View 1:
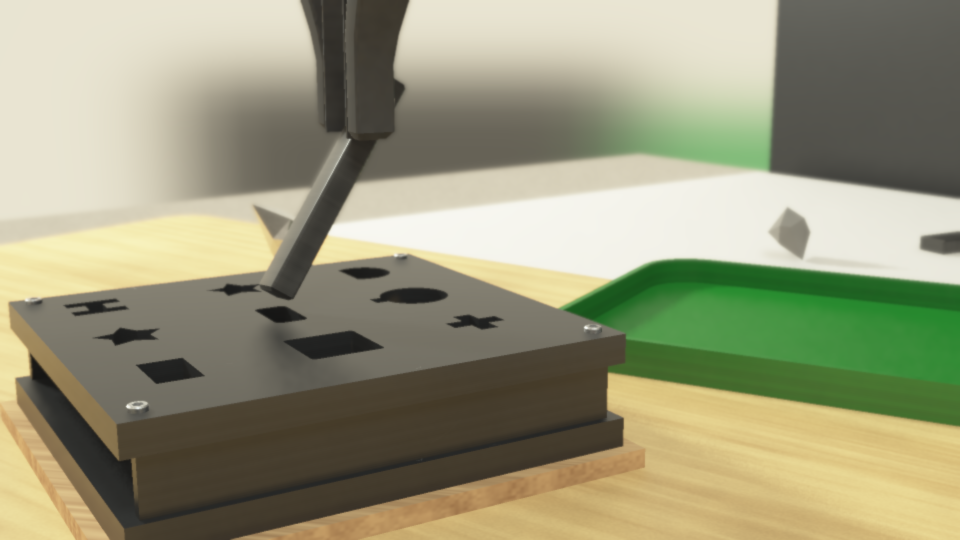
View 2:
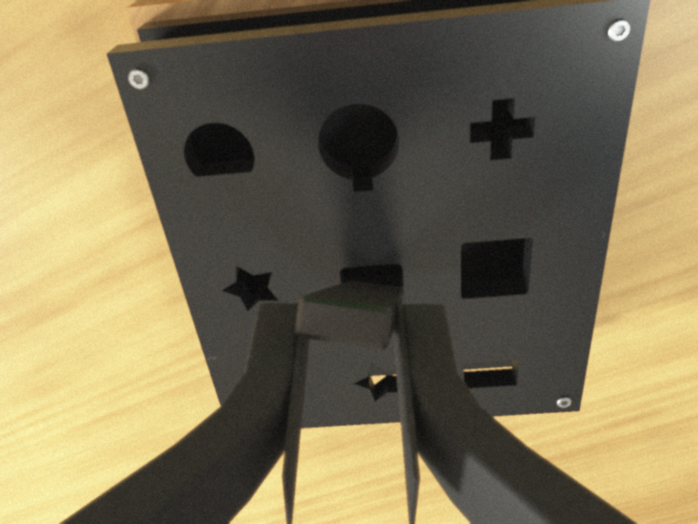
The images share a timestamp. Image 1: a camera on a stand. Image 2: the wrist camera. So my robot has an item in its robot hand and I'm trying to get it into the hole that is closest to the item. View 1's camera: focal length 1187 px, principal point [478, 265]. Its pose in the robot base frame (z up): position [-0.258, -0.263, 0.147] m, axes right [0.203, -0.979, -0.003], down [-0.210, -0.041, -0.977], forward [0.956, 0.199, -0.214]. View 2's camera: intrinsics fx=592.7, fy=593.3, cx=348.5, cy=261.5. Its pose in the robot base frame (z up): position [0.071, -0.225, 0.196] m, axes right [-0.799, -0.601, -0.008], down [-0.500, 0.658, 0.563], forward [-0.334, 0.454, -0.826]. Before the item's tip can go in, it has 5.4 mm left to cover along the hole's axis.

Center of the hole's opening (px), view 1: [280, 314]
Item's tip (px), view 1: [274, 294]
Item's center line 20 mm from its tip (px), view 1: [312, 223]
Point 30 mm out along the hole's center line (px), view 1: [276, 195]
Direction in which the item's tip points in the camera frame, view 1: [-0.45, 0.88, -0.16]
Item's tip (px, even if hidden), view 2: [374, 296]
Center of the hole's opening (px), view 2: [371, 279]
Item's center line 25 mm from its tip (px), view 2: [365, 304]
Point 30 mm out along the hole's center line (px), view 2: [375, 360]
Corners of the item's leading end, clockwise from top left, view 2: [351, 283], [400, 290], [398, 309], [349, 302]
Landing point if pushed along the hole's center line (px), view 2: [374, 284]
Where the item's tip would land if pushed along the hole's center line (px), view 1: [275, 315]
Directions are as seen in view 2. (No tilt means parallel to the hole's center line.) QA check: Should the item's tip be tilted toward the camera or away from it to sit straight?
The tip should be tilted 34° toward the camera.
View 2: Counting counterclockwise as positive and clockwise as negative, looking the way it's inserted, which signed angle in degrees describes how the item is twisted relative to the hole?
-11°
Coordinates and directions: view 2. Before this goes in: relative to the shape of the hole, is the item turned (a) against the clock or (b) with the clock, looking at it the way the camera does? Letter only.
b
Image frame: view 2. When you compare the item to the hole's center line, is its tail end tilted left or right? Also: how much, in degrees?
5° left
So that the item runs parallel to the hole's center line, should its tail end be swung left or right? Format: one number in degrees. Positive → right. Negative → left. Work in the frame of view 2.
5
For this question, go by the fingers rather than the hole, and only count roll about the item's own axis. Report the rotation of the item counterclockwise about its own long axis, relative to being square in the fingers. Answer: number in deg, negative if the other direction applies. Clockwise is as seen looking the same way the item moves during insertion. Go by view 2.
-7
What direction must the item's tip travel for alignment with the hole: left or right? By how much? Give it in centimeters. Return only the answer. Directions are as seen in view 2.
0.05 cm left
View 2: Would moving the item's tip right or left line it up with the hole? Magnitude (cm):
0.05 cm left
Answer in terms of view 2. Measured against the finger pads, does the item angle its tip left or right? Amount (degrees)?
7° right
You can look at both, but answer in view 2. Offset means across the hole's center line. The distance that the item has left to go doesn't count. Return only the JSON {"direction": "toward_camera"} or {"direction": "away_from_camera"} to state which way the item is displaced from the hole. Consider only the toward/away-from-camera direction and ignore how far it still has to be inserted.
{"direction": "away_from_camera"}
